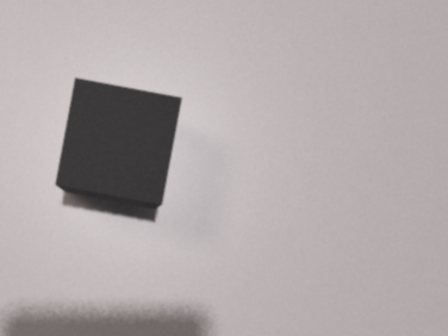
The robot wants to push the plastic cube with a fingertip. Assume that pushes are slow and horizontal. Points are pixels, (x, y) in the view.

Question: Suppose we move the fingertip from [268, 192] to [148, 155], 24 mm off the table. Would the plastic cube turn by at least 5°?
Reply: No.
